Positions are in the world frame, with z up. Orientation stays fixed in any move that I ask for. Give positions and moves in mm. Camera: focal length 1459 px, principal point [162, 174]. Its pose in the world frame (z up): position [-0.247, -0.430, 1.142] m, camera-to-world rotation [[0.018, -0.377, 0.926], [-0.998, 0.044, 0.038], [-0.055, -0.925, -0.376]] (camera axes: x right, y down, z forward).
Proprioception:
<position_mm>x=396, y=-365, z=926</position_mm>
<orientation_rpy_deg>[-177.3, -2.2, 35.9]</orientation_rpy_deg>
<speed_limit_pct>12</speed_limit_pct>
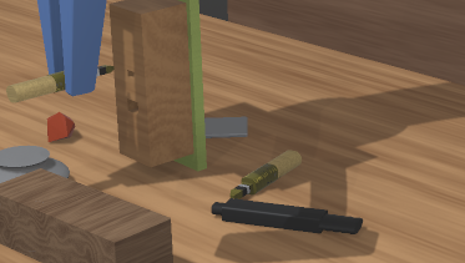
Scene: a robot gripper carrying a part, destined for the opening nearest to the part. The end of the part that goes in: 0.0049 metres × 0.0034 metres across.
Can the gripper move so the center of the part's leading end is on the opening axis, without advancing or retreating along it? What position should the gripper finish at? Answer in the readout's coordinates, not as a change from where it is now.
x=394, y=-367, z=921

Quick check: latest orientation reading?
[-177.3, -2.2, 35.9]
